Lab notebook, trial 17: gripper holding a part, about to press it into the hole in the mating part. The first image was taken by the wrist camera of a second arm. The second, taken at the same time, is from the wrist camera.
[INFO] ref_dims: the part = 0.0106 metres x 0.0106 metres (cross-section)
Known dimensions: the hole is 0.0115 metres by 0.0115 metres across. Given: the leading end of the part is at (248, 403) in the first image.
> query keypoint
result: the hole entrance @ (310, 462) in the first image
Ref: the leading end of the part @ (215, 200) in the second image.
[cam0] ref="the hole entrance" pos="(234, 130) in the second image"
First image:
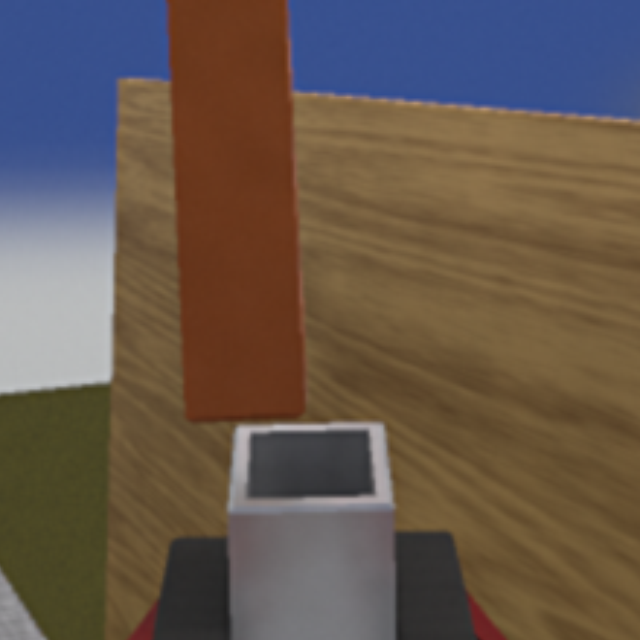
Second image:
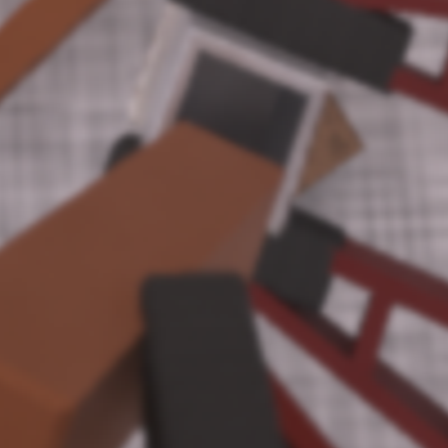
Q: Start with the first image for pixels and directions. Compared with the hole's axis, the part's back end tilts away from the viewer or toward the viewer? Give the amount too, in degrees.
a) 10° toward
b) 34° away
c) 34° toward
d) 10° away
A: d
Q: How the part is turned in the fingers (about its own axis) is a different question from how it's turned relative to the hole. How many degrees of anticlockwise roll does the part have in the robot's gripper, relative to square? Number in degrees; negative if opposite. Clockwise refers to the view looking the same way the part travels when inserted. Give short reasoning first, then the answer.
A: Across its tip, its midline runs from (198, 406) to (299, 401)
Square in the fingers, that would run from (200, 413) to (295, 395)
So it's rolled about 24° clockwise
=> -24
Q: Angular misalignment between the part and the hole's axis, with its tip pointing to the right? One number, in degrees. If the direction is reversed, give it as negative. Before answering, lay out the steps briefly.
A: Tip at (248, 403)
30 mm back along its center line: (233, 73)
If it were straight, that would be at (241, 83)
The difference has a component of 9.4 px to the left
At about 10.97 px/mm, that's 9.4 / 10.97 = 0.9 mm
Its back end leans asin(0.9 / 30) = 2° that way, so its tip points to the right
=> 2
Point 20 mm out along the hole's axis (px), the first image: (306, 252)
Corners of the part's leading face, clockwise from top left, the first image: (202, 390), (300, 385), (298, 418), (193, 423)
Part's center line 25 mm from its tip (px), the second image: (165, 249)
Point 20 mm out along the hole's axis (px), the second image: (239, 169)
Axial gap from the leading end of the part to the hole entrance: 5.8 mm
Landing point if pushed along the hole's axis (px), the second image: (214, 188)
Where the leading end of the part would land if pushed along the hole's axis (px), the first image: (250, 463)
